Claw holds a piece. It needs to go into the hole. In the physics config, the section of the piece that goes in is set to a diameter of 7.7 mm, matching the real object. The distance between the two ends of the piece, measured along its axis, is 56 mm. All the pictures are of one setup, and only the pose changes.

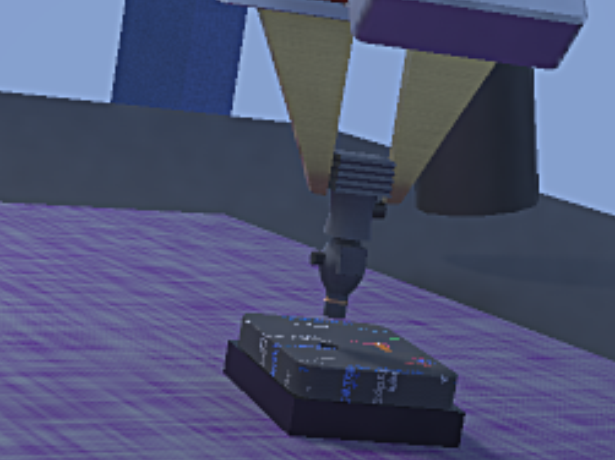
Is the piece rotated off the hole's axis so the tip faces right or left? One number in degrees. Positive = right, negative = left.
0
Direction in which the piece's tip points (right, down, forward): [-0.15, 0.98, 0.12]

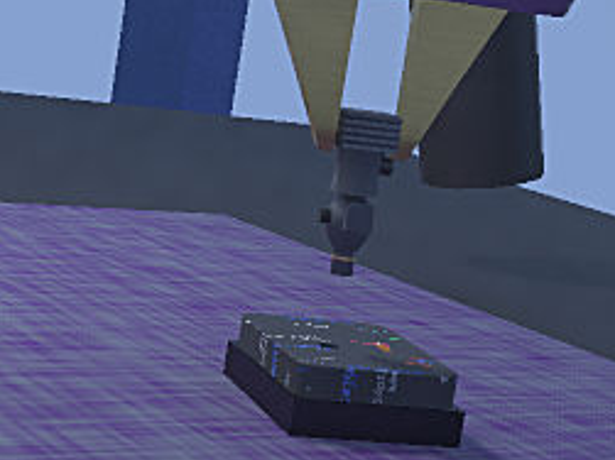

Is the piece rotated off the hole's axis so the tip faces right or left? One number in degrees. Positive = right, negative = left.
0
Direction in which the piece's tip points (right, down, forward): [-0.14, 0.98, 0.12]

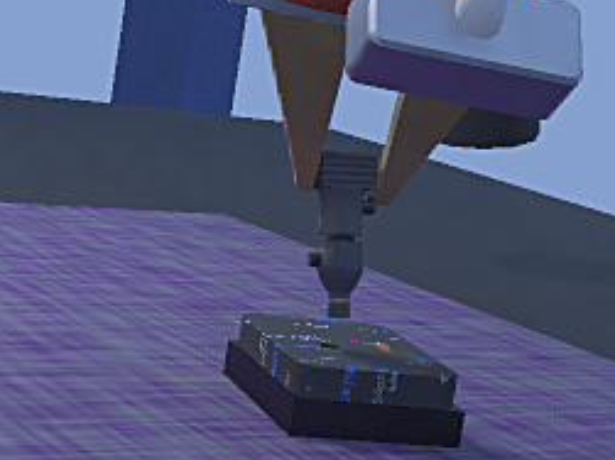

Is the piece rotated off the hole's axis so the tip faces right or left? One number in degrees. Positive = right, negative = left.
8
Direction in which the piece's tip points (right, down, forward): [-0.03, 1.00, -0.09]

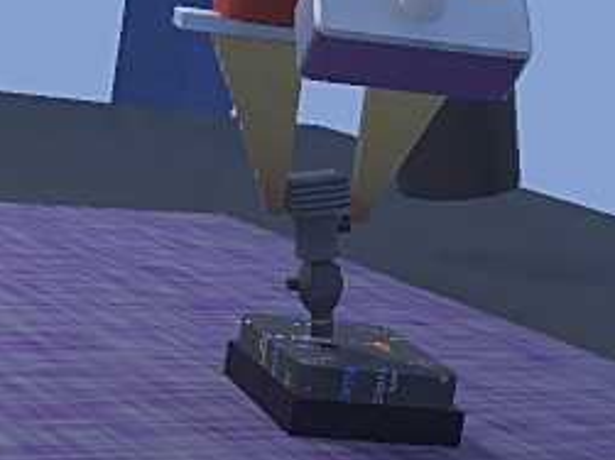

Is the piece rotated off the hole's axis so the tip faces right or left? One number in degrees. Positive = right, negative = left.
12
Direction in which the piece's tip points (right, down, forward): [0.07, 0.99, 0.15]
